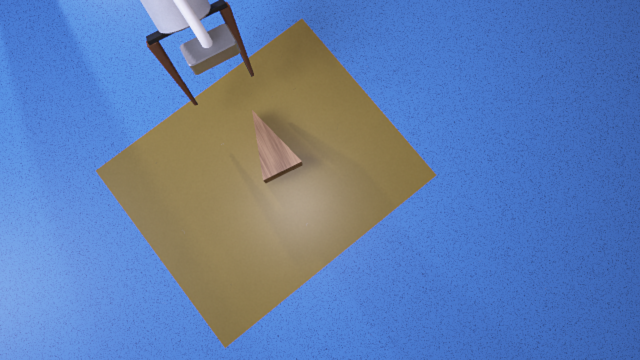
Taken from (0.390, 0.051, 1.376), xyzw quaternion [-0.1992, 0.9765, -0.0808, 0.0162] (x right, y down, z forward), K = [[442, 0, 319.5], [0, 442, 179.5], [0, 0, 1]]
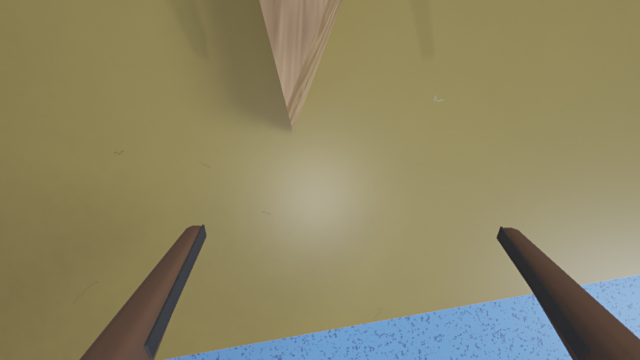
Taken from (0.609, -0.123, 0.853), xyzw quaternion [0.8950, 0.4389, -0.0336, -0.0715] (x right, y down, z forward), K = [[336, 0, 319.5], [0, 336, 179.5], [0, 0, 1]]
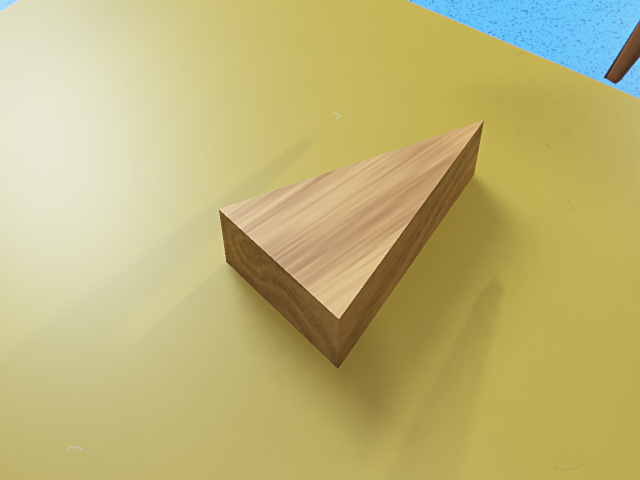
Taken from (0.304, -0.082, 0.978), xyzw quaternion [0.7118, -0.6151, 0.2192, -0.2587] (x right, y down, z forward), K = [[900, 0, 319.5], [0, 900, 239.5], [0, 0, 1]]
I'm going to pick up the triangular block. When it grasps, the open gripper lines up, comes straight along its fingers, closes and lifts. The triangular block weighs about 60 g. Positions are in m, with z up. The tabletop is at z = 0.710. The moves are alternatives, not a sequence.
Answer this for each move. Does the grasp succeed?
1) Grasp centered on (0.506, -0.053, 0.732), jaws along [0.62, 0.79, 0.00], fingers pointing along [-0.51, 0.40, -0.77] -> Yes.
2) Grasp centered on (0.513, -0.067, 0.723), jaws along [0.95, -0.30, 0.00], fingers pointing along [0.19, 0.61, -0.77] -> No.
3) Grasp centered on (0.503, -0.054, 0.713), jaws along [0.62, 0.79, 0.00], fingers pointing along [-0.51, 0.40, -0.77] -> Yes.
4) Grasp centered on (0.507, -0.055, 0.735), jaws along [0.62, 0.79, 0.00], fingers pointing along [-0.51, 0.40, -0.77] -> Yes.
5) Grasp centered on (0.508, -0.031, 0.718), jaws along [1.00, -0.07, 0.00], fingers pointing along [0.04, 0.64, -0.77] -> No.
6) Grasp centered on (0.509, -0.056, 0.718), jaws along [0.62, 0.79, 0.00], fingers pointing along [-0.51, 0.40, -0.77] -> Yes.
